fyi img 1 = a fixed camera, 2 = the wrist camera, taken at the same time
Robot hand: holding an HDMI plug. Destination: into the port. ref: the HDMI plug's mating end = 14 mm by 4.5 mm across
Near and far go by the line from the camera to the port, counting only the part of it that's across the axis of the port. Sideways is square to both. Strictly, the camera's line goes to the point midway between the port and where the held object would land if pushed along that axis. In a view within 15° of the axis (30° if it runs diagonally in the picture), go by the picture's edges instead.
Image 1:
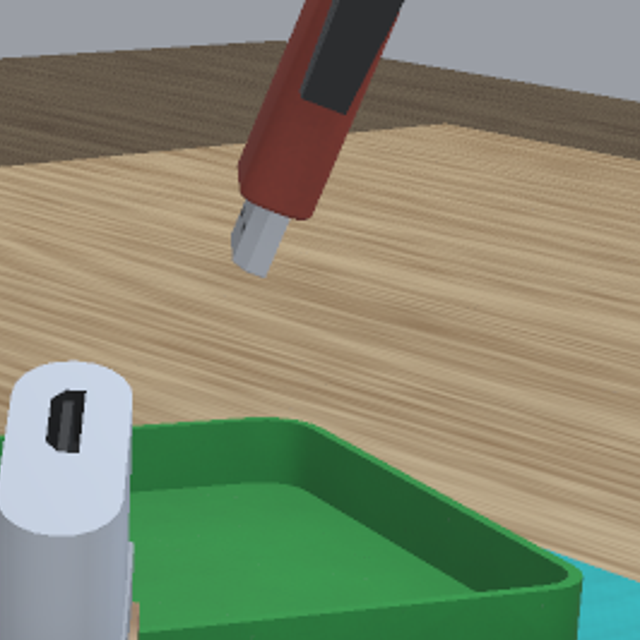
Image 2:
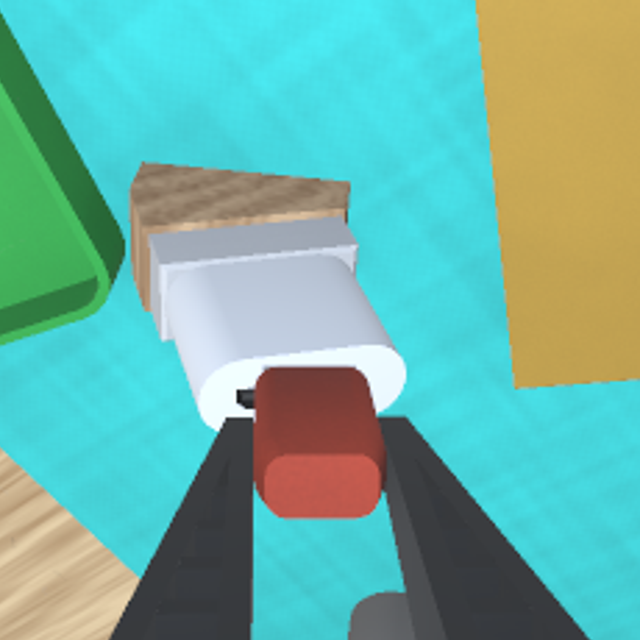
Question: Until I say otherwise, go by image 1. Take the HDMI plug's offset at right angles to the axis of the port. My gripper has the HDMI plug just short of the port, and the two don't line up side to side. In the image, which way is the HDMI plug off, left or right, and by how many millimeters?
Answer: Right, 23.4 mm
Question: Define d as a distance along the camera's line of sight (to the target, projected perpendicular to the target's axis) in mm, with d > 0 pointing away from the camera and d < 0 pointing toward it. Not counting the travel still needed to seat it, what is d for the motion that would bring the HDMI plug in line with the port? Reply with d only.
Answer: -1.8
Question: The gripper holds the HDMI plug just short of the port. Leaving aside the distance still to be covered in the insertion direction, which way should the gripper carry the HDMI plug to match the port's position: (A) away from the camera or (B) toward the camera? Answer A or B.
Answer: B
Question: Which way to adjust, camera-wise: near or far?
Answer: Near.
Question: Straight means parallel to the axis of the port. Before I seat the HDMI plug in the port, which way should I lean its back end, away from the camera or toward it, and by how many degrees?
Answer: Toward the camera, by 14.1 degrees.
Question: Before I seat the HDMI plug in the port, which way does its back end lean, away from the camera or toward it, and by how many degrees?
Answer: Away from the camera, by 14.1 degrees.
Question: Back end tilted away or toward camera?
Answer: away
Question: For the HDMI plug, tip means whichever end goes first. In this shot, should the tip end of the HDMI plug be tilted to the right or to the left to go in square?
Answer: It should be tilted to the right.
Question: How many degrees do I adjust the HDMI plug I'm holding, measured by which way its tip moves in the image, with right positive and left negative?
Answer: 19.1°
